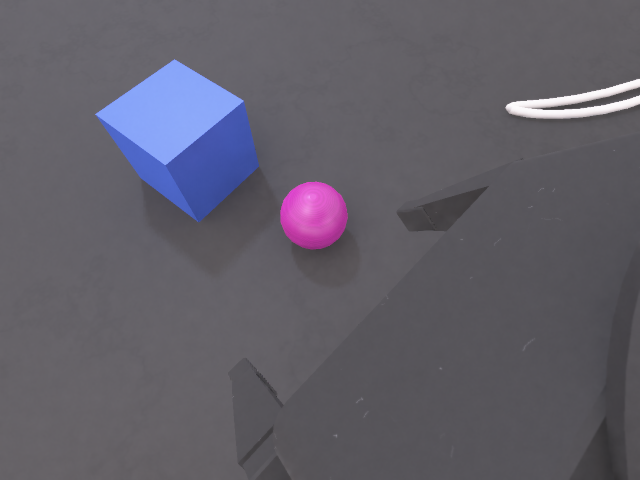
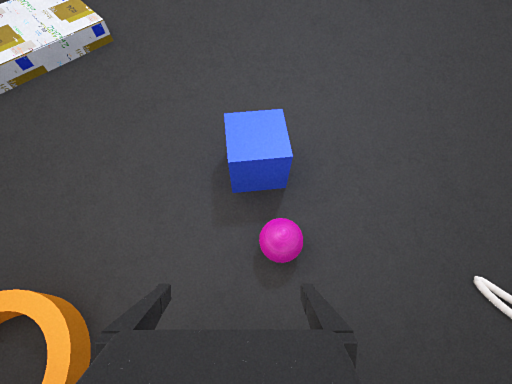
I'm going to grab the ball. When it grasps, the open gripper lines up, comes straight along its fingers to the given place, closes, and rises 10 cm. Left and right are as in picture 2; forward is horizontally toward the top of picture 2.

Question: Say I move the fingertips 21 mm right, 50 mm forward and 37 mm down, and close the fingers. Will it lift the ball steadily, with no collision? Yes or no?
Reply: Yes

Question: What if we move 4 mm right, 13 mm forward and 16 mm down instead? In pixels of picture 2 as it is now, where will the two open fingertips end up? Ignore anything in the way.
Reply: (186, 274) and (301, 274)

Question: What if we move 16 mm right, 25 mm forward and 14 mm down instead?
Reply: (205, 255) and (317, 255)
